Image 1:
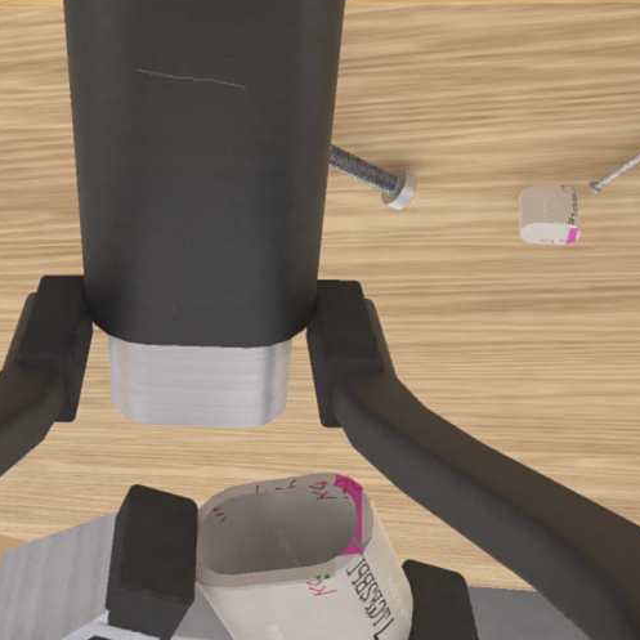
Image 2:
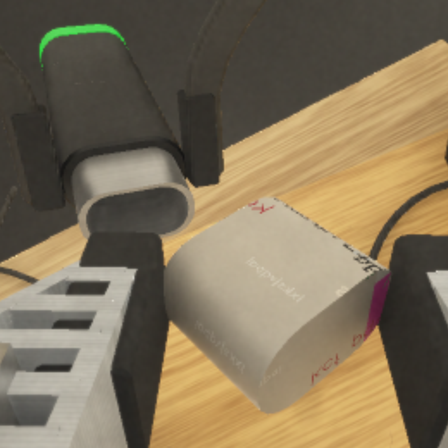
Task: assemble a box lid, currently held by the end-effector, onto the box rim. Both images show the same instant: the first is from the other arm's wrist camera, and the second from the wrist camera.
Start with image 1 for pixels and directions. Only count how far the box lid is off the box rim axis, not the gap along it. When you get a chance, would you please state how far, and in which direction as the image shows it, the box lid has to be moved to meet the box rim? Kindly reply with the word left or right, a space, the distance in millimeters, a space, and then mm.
left 10.7 mm
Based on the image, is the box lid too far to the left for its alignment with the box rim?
No
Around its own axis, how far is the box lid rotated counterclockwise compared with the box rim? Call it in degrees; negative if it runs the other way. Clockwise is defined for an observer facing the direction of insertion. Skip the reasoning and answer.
5
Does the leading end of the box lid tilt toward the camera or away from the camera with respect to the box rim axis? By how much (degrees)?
toward, 3°
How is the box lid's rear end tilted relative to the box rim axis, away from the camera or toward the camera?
away
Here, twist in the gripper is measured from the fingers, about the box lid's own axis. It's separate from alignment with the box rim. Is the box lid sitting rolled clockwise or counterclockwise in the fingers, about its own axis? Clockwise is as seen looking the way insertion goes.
counterclockwise
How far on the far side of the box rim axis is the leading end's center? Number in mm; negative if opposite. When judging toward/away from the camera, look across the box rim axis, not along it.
-3.4
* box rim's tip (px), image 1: (199, 390)
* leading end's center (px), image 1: (275, 528)
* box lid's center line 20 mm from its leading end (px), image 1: (319, 608)
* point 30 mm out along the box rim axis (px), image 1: (197, 540)
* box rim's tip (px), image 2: (138, 215)
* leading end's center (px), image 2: (226, 258)
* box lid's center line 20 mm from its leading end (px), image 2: (318, 331)
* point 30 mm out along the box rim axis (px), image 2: (176, 325)
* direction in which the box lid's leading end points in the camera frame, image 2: [-0.65, -0.51, 0.56]
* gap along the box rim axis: 21.8 mm
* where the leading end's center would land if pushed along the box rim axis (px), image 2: (191, 189)
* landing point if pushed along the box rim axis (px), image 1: (285, 414)
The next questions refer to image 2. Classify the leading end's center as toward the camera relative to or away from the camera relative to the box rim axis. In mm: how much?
toward, 1.1 mm
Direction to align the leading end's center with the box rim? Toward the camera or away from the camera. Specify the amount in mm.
away, 1.1 mm
